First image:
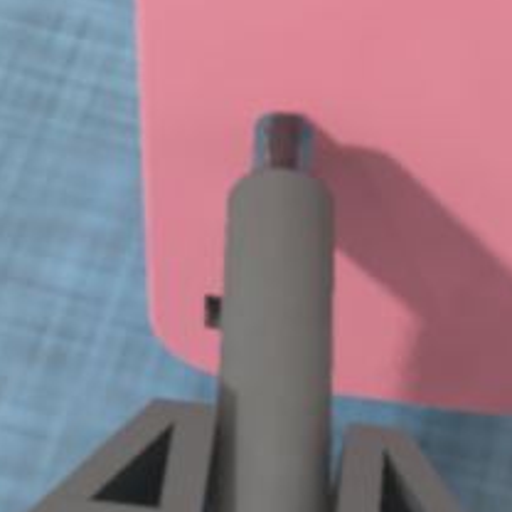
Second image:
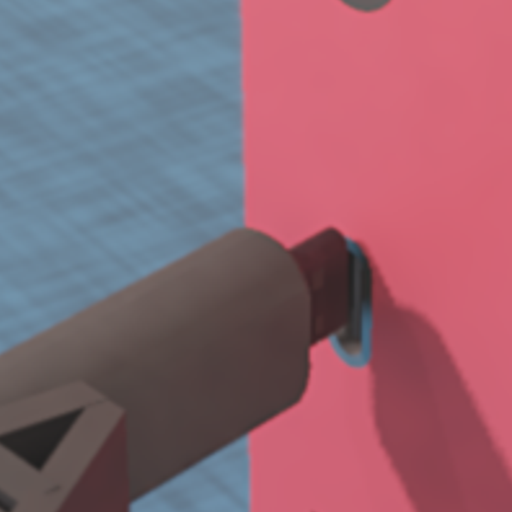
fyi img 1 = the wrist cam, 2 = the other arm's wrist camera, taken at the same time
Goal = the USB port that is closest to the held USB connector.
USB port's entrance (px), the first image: (281, 152)
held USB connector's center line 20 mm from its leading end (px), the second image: (134, 392)
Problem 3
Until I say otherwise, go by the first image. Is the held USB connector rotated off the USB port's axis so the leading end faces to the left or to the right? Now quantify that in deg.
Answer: left, 5°
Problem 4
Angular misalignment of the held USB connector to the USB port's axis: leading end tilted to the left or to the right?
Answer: left
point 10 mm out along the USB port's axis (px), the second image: (244, 353)
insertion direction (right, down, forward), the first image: [0.07, -0.90, 0.43]
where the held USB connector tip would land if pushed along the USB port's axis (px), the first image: (283, 133)
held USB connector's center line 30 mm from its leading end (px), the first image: (270, 476)
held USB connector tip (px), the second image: (337, 277)
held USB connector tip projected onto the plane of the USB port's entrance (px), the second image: (350, 271)
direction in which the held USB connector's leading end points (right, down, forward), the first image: [-0.01, -0.91, 0.41]
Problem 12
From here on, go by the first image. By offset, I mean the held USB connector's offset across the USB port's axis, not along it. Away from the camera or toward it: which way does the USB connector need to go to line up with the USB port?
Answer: away
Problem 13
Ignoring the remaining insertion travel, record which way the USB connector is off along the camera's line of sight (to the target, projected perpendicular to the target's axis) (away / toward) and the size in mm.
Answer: Toward, 3 mm
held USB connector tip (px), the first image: (282, 145)
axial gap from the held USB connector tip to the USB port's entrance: 1 mm
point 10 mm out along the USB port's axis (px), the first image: (267, 251)
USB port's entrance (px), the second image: (349, 302)
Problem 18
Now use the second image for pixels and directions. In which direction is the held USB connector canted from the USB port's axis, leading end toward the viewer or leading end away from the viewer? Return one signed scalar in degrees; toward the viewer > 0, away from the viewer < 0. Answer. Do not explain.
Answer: -4
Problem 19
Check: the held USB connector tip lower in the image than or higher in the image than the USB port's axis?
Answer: higher
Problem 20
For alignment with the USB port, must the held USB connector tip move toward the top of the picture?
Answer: no
